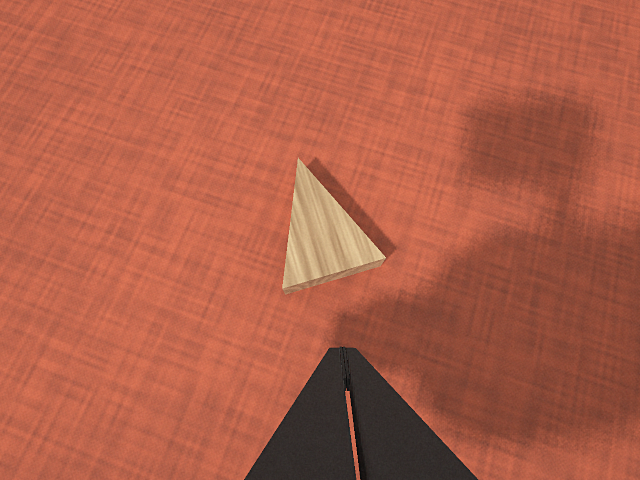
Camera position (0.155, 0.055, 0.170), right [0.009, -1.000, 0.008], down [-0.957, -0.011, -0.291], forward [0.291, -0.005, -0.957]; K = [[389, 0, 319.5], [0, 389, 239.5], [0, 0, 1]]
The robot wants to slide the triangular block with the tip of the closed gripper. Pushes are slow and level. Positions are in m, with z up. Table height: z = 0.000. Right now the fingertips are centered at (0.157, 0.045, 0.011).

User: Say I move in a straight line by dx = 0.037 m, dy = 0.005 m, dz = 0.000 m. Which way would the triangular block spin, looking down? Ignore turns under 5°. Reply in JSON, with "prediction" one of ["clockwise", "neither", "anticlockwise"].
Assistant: {"prediction": "neither"}

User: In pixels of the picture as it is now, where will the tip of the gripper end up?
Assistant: (329, 261)

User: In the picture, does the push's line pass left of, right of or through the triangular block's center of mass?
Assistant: Through it
